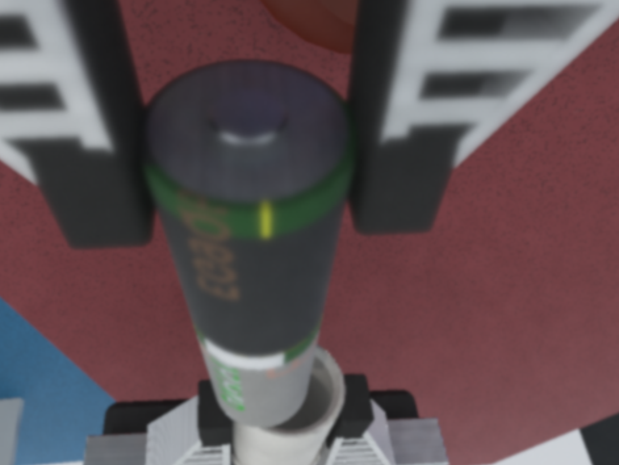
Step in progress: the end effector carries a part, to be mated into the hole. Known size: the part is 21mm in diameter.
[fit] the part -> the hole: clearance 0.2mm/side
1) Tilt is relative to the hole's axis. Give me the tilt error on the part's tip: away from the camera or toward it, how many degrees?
Away from the camera, 5°

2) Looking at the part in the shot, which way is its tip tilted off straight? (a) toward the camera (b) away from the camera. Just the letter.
b

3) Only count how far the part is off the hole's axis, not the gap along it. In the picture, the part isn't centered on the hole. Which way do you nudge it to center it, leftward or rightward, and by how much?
Rightward, 6.4 mm

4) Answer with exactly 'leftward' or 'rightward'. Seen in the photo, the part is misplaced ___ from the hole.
leftward

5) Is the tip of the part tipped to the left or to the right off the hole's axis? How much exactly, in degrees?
3° right

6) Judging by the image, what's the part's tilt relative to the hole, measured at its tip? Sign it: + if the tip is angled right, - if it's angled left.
3°

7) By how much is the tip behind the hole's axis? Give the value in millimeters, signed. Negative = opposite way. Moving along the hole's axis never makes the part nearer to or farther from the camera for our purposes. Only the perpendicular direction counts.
-2.4

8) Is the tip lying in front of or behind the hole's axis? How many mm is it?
2.4 mm in front
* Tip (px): (261, 382)
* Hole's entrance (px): (289, 383)
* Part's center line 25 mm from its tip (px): (259, 333)
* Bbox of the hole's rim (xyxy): [244, 344, 334, 428]
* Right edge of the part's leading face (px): (307, 390)
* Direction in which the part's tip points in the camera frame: [-0.04, 0.47, 0.88]
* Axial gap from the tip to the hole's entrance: 2.9 mm
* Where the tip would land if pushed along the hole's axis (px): (260, 387)
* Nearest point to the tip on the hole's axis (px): (291, 378)
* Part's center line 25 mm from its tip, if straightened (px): (269, 325)
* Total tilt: 6°
